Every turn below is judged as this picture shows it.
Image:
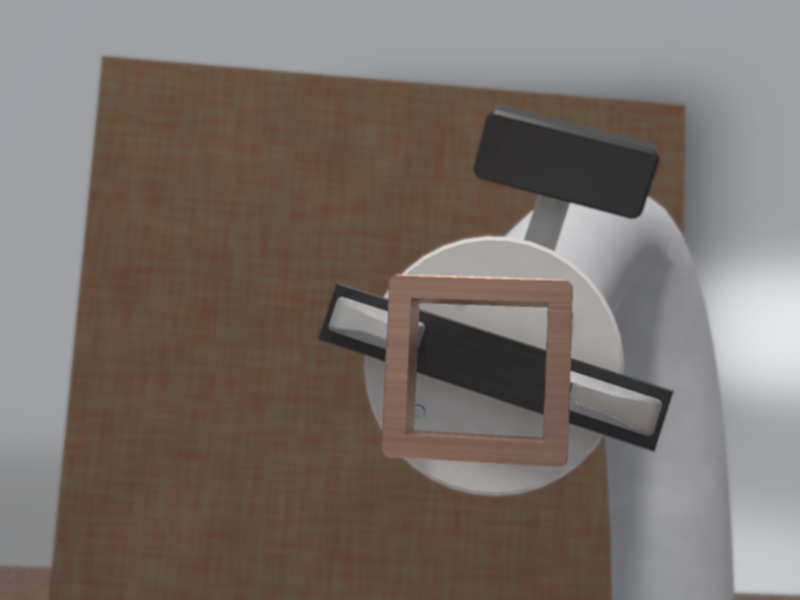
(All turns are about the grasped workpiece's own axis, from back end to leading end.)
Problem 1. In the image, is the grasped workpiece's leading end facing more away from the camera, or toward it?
Toward
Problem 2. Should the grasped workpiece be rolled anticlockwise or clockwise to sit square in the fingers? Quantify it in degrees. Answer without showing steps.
16° clockwise
